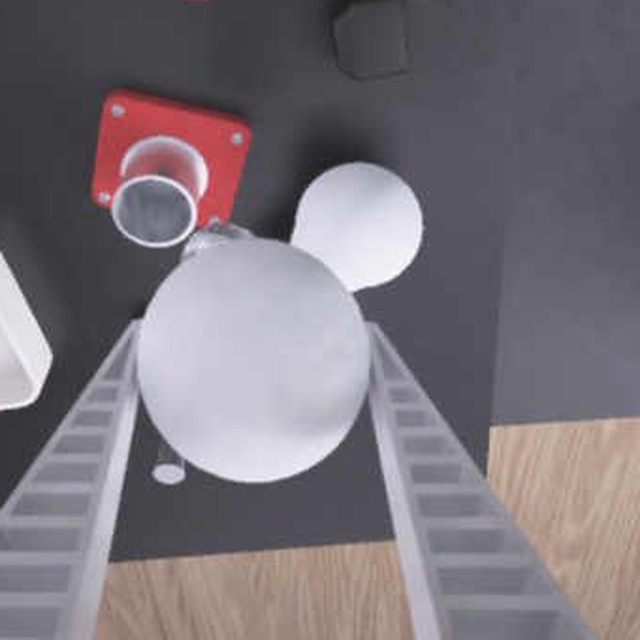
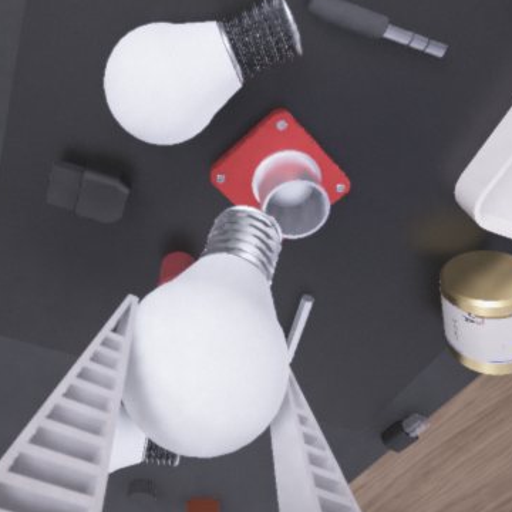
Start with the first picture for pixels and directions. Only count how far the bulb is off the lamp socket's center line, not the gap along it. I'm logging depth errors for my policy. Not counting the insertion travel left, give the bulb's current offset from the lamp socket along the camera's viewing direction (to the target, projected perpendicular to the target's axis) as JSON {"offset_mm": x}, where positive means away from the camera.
{"offset_mm": -8.6}
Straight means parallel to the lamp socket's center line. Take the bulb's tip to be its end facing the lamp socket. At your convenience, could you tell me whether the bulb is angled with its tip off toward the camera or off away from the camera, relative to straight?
Away
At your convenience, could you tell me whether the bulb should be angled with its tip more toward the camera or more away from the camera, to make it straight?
Toward
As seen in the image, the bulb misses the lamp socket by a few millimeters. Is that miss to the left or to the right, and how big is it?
To the right, 24.6 mm
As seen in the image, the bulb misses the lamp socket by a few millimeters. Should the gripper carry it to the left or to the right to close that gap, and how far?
To the left, 24.6 mm
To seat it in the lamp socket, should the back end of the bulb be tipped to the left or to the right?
left
